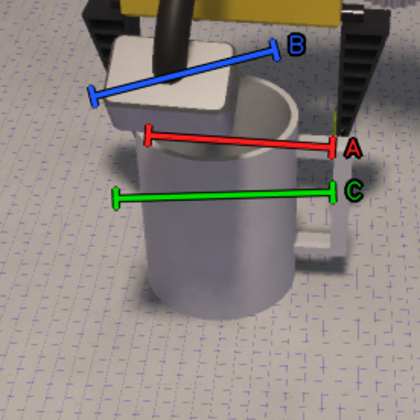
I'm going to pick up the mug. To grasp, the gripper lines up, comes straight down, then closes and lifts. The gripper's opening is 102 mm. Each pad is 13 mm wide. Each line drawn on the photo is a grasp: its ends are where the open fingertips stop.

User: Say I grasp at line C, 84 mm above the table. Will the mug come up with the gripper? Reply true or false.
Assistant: false
